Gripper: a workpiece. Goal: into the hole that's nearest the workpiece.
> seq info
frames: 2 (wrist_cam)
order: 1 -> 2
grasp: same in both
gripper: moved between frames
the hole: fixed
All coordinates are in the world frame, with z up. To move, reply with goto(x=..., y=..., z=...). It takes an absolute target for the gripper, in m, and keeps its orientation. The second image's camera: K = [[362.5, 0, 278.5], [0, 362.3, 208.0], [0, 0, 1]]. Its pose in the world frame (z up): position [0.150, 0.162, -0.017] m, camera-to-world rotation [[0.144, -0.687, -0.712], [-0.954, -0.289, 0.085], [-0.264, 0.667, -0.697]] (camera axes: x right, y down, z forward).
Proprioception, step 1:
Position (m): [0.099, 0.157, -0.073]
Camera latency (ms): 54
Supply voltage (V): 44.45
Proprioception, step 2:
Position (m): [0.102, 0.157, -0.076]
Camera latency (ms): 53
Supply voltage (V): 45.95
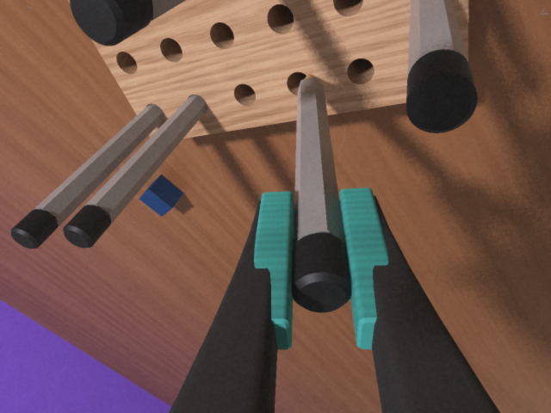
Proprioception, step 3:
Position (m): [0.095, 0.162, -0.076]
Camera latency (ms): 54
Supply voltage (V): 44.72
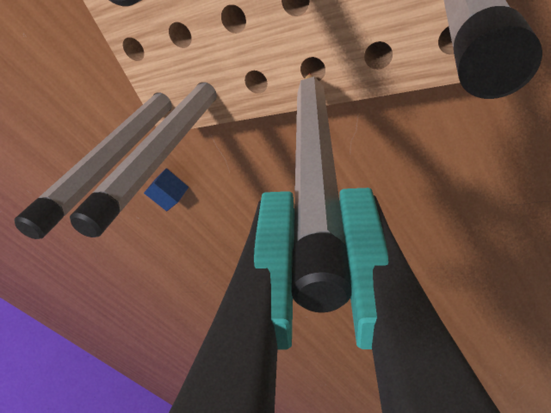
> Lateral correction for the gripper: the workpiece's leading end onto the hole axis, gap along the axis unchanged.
goto(x=0.097, y=0.161, z=-0.076)
